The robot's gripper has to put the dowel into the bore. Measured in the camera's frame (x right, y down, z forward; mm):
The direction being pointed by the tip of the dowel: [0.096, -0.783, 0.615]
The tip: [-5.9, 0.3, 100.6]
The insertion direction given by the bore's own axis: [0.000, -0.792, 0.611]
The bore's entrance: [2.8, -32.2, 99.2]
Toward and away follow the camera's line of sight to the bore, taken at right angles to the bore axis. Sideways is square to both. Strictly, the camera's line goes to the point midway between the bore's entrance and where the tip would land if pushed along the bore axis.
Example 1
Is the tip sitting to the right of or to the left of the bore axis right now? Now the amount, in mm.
Left, 8.3 mm
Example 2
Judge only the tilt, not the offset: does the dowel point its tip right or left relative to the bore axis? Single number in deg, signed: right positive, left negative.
+5.5
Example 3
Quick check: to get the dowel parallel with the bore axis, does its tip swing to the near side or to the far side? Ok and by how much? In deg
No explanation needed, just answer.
Near side, 0.3°
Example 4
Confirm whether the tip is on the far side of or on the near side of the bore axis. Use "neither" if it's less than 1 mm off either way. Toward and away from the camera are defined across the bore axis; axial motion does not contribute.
Far side
